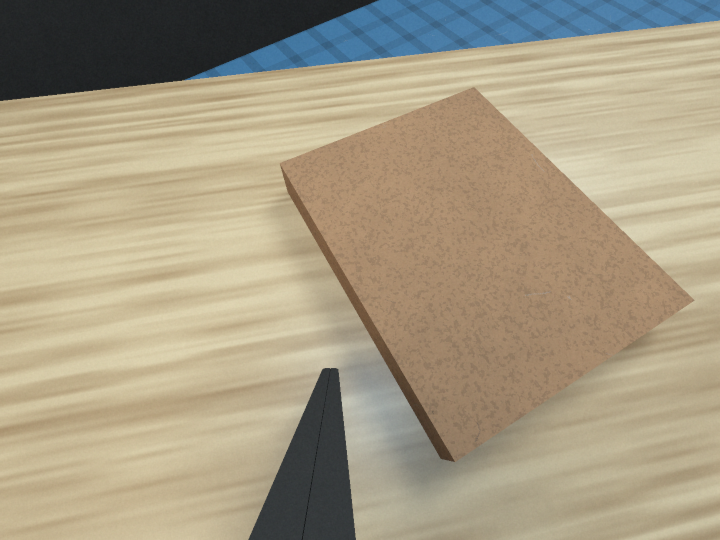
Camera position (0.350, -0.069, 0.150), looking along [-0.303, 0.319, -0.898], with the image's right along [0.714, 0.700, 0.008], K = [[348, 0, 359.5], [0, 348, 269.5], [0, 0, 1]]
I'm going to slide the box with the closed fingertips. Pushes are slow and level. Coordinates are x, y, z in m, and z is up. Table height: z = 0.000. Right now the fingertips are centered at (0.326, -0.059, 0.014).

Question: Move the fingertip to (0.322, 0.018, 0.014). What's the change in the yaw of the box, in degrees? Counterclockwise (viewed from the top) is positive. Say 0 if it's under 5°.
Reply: 0

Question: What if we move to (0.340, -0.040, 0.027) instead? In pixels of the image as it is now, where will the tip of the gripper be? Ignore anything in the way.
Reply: (393, 354)
